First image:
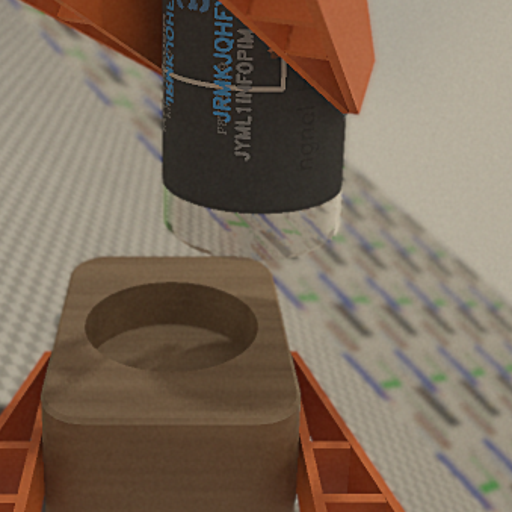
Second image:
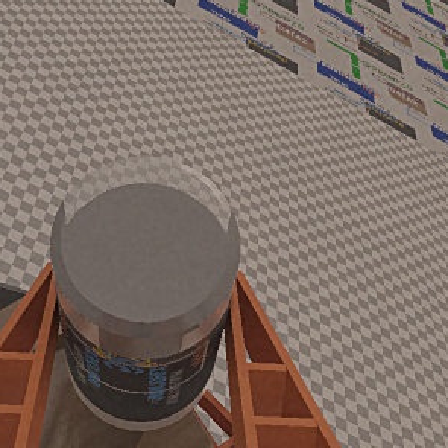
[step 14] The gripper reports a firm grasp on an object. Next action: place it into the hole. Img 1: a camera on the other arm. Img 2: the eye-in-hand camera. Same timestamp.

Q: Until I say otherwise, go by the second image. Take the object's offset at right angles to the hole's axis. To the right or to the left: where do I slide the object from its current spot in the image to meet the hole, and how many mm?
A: To the left, 15 mm
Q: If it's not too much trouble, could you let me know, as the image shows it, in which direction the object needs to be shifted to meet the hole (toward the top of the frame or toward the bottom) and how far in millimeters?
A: Toward the bottom of the frame, 4 mm
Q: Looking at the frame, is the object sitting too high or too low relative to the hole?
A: Too high
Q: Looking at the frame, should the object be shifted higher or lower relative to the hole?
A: Lower
